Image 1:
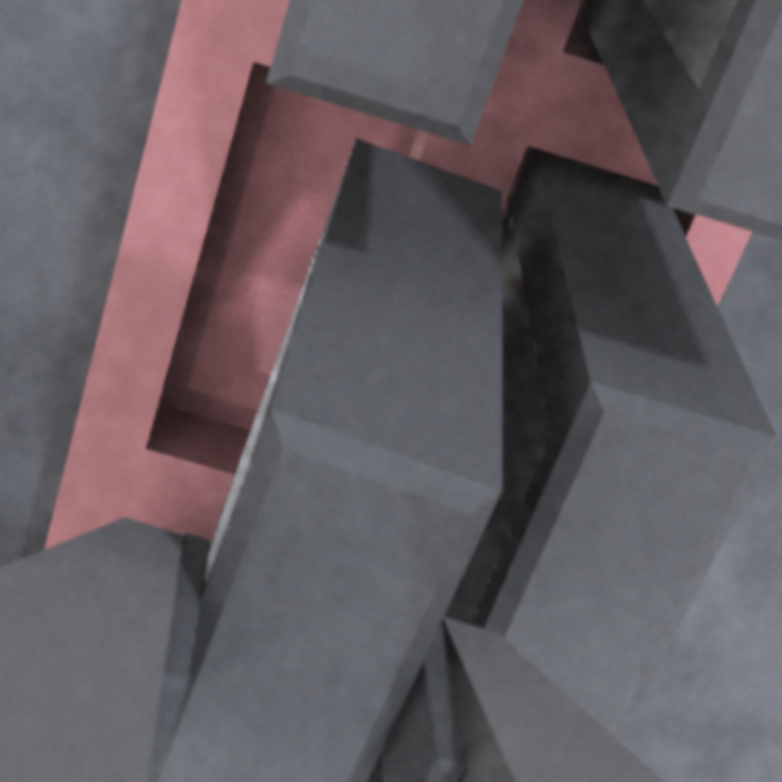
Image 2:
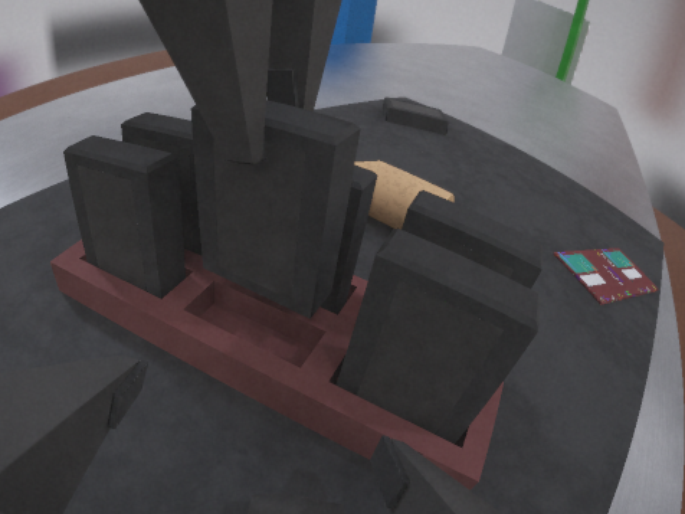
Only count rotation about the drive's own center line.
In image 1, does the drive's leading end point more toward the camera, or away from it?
away
